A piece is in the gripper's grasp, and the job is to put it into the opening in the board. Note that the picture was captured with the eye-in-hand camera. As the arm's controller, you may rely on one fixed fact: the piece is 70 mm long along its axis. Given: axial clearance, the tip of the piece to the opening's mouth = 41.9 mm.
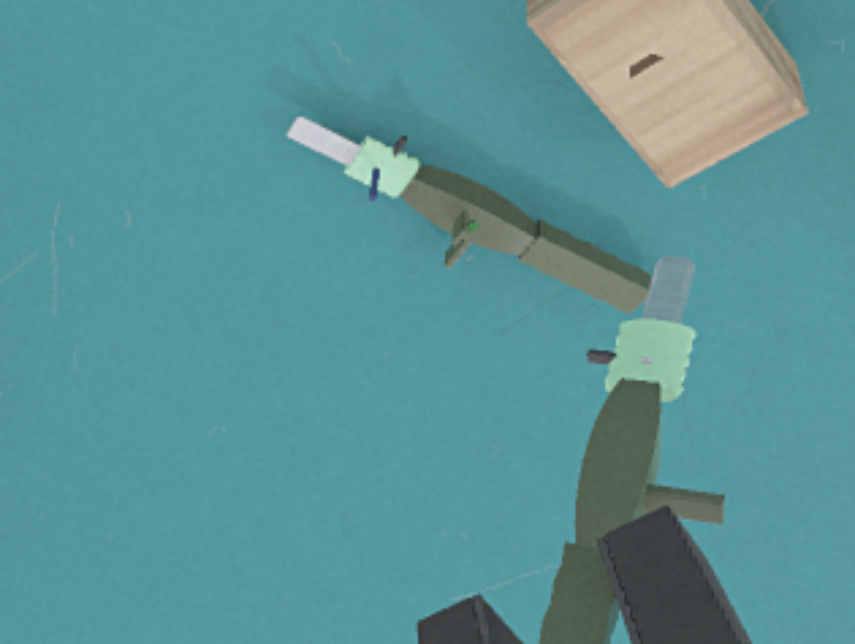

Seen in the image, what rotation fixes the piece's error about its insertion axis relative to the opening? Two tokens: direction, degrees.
anticlockwise 31
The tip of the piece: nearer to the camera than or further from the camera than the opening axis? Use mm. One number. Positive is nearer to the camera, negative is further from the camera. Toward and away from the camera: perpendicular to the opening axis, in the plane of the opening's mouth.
-3.1
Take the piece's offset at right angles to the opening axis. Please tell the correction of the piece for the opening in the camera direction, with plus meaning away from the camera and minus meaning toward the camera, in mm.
-3.1 mm
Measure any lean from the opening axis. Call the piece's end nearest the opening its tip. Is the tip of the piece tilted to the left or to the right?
The tip is tilted to the right.
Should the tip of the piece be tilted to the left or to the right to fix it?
The tip should be tilted to the left.
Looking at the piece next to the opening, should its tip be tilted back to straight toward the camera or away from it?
Its tip should be tilted back away from the camera.
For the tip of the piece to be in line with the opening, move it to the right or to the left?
left
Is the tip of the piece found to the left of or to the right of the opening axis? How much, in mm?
right, 1.6 mm
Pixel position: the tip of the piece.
[675, 260]
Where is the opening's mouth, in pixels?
[643, 64]
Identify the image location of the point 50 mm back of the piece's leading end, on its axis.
[590, 583]
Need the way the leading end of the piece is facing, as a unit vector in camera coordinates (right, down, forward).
[0.39, -0.75, 0.53]
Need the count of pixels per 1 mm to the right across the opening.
7.3
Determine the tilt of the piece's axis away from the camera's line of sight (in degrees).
45°
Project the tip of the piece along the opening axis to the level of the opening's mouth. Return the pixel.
[657, 80]
